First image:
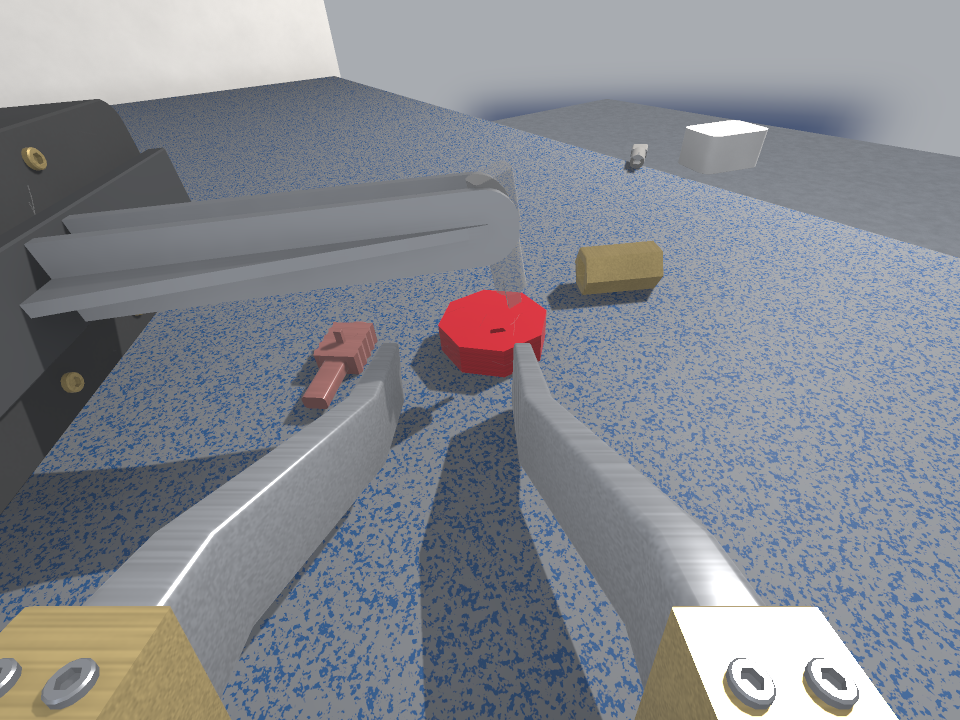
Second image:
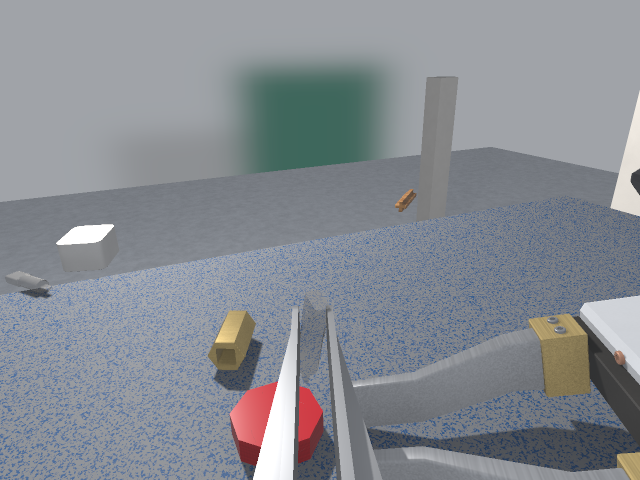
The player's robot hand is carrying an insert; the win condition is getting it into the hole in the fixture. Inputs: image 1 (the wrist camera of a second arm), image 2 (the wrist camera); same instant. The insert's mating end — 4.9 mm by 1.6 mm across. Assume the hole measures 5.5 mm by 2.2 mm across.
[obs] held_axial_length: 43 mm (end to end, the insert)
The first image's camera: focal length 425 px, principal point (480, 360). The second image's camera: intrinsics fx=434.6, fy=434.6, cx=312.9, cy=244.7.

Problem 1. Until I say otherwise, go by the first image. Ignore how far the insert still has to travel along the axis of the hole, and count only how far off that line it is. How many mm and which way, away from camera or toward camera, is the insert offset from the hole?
3 mm toward the camera.
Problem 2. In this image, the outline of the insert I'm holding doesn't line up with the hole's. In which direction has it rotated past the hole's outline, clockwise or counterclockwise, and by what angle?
Counterclockwise, 23°.
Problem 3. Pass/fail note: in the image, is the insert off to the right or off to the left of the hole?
Off to the right
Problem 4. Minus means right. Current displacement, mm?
-6 mm
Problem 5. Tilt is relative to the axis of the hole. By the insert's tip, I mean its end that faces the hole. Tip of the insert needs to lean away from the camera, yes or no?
No
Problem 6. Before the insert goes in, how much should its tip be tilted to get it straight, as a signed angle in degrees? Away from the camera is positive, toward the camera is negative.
-10°
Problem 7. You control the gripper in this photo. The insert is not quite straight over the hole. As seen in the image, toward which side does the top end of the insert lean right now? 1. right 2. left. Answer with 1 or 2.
2
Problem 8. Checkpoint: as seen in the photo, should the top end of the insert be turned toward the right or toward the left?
right
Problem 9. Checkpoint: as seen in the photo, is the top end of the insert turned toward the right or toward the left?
left
